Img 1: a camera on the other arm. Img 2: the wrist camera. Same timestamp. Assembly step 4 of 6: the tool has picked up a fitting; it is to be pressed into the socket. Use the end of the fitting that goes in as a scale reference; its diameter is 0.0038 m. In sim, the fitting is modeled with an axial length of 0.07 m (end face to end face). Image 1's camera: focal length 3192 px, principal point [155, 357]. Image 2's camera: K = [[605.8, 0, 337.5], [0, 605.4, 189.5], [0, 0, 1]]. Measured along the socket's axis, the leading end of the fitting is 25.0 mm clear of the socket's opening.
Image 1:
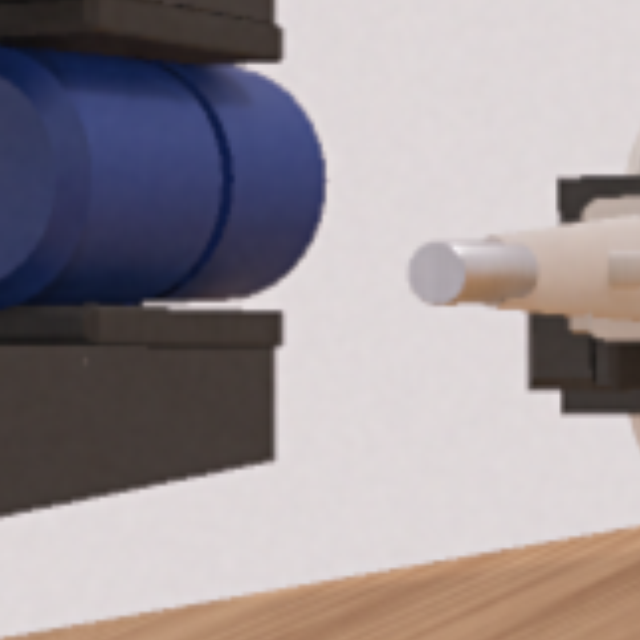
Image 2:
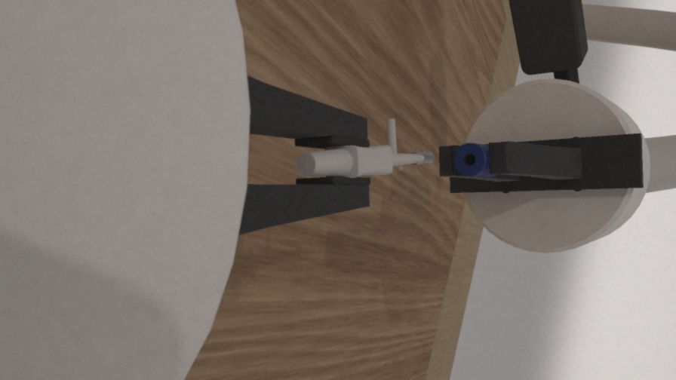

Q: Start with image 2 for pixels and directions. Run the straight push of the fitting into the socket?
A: Not yet. Swing the fitting's back end 3 deg up in the image, pivoting on its tip. Shift the fitting 1 mm up in the image and 5 mm towards the camera. Then push it straight in.
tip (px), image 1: [436, 273]
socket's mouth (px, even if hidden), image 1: [226, 183]
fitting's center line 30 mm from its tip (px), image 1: [605, 269]
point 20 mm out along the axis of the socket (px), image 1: [398, 187]
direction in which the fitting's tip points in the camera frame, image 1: [-0.45, 0.03, -0.89]
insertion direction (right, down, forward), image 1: [-0.50, 0.04, -0.86]
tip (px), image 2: [429, 157]
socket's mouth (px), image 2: [469, 159]
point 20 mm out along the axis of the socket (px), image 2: [448, 157]
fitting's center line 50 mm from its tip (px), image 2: [351, 161]
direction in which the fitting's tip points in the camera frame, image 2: [0.52, -0.07, 0.85]
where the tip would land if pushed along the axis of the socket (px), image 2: [456, 160]
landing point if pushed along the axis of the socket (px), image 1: [226, 279]
